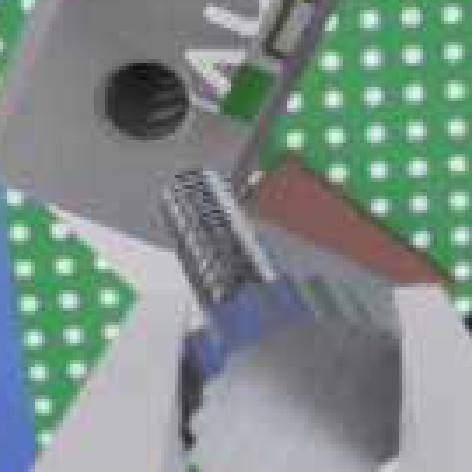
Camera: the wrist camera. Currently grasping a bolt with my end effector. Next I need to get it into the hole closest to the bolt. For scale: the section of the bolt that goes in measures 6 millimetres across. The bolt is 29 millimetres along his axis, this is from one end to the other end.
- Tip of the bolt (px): [194, 201]
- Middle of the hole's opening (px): [145, 105]
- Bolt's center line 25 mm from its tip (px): [284, 380]
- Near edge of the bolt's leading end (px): [200, 167]
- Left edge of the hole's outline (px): [103, 98]
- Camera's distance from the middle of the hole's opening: 12.2 cm
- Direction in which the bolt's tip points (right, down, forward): [-0.34, -0.30, 0.89]
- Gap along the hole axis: 8.0 mm
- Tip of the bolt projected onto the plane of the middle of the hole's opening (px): [200, 156]
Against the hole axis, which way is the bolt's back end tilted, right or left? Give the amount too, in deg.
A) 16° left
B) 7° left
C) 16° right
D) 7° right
C
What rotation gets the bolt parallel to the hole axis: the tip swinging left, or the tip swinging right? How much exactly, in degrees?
Right, 16°
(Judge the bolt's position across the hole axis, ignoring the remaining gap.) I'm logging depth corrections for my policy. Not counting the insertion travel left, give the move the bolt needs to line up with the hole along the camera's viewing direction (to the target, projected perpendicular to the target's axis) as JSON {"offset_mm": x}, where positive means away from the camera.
{"offset_mm": -3.8}
